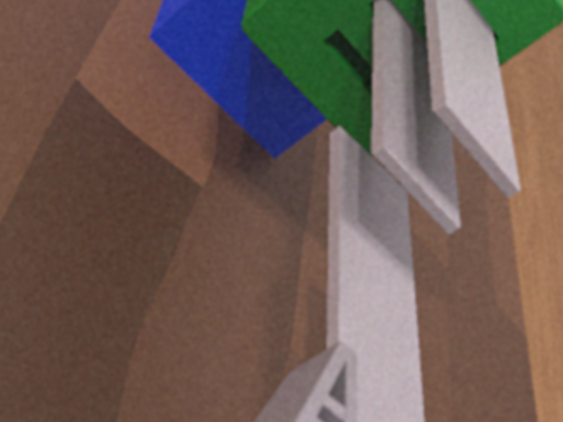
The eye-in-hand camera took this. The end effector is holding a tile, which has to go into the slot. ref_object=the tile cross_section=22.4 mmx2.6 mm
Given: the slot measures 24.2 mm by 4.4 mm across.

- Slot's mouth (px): (365, 74)
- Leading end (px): (369, 162)
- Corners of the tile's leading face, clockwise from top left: (330, 132), (339, 125), (407, 190), (397, 196)
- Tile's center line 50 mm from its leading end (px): (375, 332)
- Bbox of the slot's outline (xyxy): [322, 28, 406, 117]
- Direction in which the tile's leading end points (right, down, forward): [0.01, -0.76, 0.65]
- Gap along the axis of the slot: 22.8 mm
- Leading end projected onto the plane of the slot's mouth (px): (370, 106)

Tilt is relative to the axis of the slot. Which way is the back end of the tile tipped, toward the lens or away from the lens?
Away from the lens

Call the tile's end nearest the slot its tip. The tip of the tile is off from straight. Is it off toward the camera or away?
toward

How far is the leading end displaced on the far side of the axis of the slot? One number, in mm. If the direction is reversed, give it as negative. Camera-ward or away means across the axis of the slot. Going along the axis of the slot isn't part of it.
7.9

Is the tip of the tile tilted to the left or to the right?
The tip is tilted to the left.

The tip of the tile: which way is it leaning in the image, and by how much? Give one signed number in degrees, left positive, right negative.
2°

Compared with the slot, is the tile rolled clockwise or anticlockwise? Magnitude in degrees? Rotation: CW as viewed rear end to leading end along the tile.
Anticlockwise, 1°
